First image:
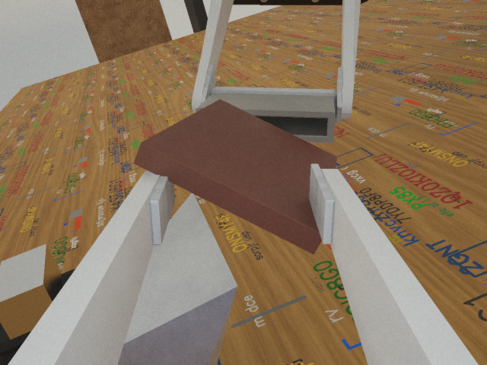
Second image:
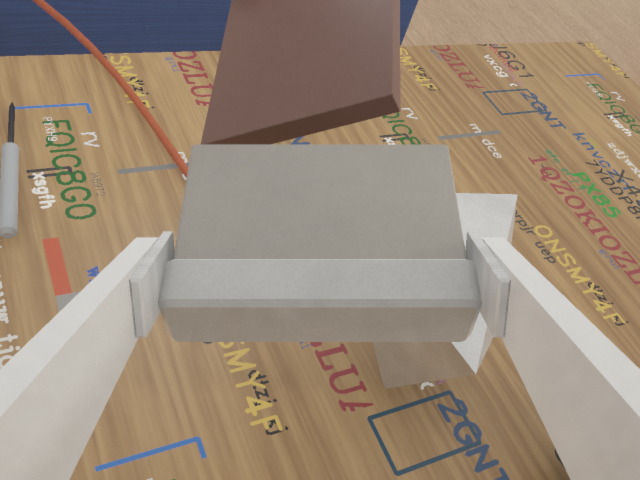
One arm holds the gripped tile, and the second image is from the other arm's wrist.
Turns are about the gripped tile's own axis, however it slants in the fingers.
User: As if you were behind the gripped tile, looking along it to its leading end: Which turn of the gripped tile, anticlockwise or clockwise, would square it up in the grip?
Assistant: anticlockwise
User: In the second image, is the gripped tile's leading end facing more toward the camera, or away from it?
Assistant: toward
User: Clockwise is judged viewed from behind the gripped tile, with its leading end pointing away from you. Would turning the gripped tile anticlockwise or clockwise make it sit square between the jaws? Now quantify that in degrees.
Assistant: anticlockwise, 24°
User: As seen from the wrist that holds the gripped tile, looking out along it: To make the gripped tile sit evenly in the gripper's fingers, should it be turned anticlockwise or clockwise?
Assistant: anticlockwise
